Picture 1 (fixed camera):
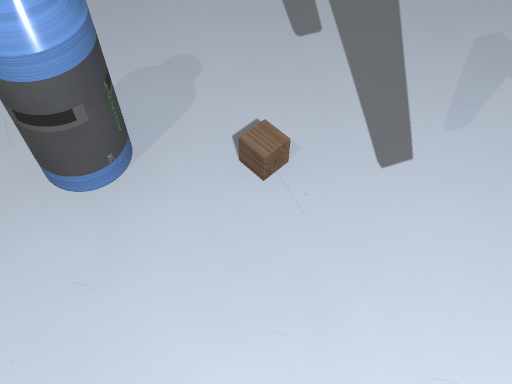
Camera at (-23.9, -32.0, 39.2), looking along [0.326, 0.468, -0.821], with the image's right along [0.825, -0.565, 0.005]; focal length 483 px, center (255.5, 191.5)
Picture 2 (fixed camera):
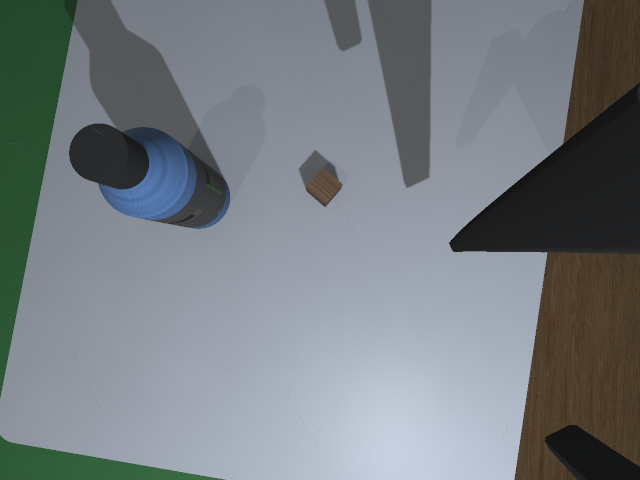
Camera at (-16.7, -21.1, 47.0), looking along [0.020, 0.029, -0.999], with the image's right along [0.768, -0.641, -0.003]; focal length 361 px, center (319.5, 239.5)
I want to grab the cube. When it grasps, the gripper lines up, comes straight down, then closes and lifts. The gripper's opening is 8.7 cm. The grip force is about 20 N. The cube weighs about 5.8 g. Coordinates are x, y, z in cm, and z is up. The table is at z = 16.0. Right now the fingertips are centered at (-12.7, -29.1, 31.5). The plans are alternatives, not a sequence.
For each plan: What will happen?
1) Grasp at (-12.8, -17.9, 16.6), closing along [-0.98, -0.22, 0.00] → It's held firmly, and lifts cleanly.
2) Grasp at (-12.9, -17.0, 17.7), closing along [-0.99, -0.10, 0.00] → It's held firmly, and lifts cleanly.
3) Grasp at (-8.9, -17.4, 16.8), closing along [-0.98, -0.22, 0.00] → A finger hits the cube on the way in.
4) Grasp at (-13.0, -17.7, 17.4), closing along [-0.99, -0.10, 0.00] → It's held firmly, and lifts cleanly.
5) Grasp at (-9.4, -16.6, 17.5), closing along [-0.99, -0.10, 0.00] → A finger hits the cube on the way in.
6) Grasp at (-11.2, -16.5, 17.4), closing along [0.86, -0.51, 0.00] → It slips out as the fingers close.
